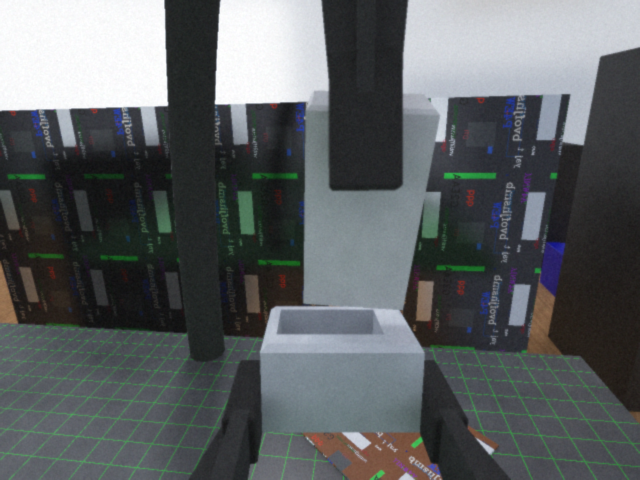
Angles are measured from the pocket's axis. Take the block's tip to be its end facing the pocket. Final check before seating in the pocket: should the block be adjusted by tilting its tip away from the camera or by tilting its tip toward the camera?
It should be adjusted by tilting its tip 21° toward the camera.
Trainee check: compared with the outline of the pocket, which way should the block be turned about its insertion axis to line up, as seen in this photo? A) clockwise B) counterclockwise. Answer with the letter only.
B
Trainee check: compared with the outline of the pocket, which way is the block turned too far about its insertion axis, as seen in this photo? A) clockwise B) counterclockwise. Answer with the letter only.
A
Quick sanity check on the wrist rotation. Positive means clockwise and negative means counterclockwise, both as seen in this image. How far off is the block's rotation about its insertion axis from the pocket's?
4°
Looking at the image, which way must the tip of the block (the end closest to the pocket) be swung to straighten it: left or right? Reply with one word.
right
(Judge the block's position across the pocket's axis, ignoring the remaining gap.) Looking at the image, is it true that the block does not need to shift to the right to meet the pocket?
Yes
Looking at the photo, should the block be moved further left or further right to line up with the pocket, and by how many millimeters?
Further left, 6.9 mm
